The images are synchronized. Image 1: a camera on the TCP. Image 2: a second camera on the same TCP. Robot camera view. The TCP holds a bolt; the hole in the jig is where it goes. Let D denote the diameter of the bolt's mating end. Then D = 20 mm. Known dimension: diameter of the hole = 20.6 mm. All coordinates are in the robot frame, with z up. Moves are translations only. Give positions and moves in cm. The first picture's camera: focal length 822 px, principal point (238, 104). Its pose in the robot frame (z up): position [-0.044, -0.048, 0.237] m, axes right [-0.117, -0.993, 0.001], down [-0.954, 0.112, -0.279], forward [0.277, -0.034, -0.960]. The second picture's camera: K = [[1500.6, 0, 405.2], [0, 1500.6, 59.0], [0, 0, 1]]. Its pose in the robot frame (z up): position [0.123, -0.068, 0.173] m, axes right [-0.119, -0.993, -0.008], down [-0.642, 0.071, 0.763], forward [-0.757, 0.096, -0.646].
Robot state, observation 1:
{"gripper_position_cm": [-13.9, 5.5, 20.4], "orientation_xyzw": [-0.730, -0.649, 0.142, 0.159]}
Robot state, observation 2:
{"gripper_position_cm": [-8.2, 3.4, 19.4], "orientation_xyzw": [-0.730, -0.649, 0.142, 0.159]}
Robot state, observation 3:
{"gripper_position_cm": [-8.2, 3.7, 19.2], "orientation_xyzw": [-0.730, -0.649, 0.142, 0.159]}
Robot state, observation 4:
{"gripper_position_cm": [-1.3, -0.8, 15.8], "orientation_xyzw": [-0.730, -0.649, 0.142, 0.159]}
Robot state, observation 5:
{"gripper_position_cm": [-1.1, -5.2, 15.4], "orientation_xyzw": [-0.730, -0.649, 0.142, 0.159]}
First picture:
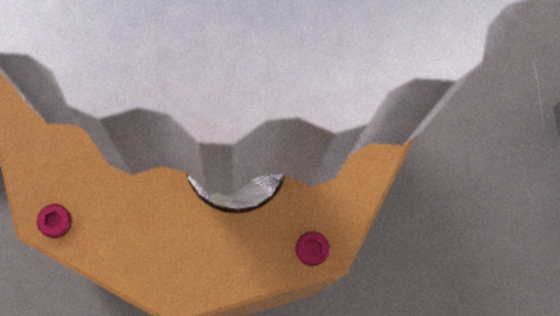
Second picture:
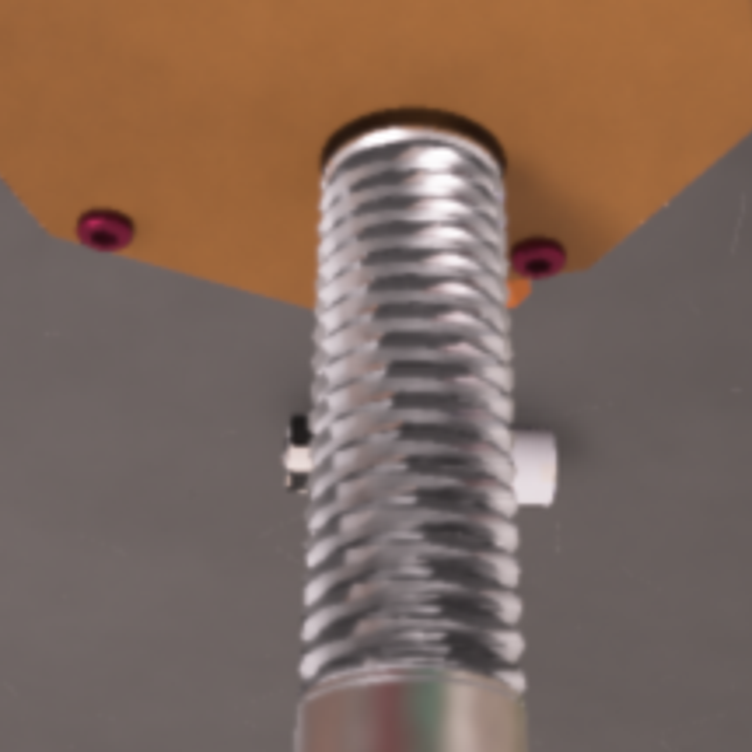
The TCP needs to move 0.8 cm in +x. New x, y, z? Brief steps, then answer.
Now at [-1.1, -5.2, 15.4]
Move by [0.8, 0.0, 0.0]
x: -1.1 + 0.8 = -0.3
y: -5.2 + 0.0 = -5.2
z: 15.4 + 0.0 = 15.4
Answer: [-0.3, -5.2, 15.4]
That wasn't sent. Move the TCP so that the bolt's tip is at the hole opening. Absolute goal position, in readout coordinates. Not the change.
[-1.1, -5.2, 15.2]
